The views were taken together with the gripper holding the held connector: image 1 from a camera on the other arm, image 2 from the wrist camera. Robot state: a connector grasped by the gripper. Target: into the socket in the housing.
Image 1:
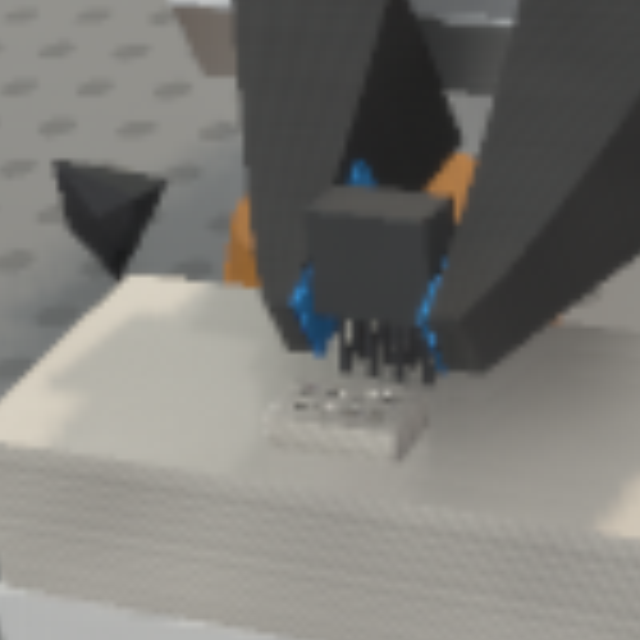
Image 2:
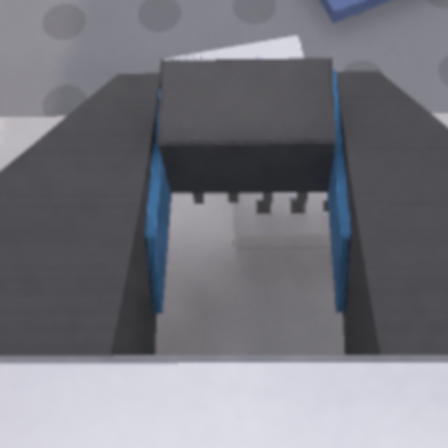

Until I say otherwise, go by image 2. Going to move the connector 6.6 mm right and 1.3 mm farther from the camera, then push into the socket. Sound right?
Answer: Not yet. Swing the connector's upper end 5.9° farther from the camera, pivoting on its tip. Then make that move, and push it straight in.
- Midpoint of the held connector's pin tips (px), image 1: (394, 372)
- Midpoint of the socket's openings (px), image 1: (344, 402)
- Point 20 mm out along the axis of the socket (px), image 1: (319, 253)
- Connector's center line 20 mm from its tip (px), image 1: (379, 212)
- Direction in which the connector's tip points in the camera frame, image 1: [0.11, 0.87, 0.49]
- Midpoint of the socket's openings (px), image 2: (313, 190)
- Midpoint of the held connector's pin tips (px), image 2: (250, 182)
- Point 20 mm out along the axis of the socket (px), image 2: (321, 98)
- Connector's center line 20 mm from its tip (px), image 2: (246, 105)
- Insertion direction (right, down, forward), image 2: [0.03, 0.48, 0.88]
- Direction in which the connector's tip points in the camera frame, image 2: [0.03, 0.38, 0.92]
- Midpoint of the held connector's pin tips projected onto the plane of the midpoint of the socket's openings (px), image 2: (251, 200)
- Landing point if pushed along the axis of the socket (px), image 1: (399, 404)
